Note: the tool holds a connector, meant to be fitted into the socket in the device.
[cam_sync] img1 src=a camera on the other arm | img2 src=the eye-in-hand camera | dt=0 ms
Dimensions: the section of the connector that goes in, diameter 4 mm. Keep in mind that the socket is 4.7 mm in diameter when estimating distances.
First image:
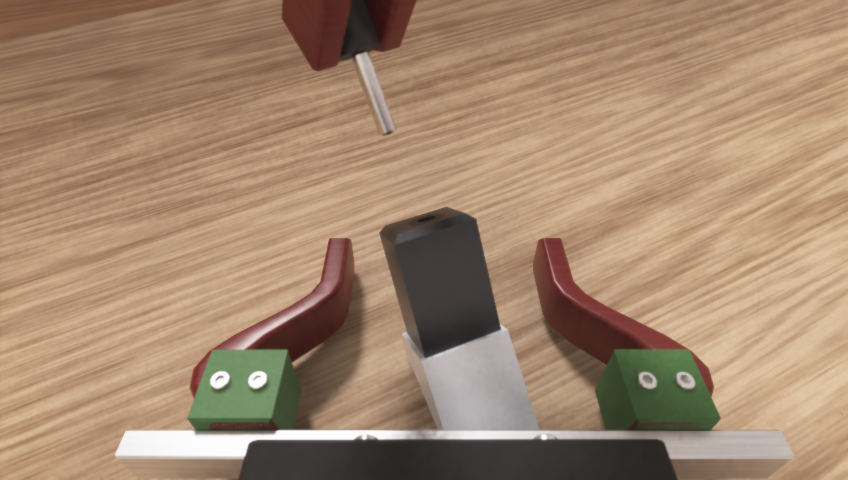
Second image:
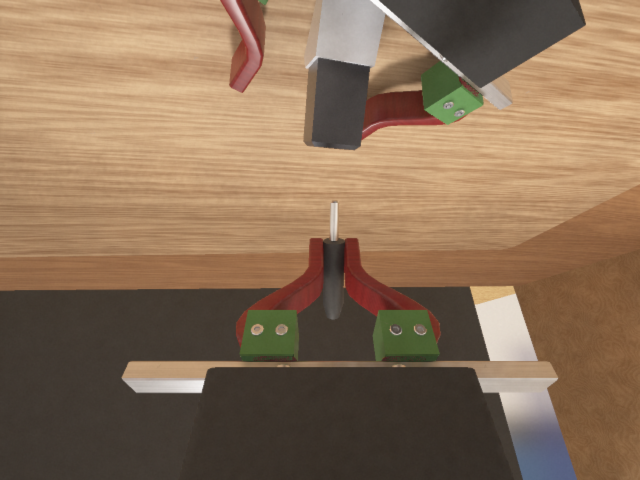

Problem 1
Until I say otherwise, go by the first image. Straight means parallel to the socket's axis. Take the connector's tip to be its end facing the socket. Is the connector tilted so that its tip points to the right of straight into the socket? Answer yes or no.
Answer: yes
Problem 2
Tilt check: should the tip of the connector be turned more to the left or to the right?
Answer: left
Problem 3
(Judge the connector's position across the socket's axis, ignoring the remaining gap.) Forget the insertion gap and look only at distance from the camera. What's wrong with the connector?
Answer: Too close to the camera.
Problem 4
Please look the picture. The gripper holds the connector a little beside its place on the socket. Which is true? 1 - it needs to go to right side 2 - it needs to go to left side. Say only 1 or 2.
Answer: 1
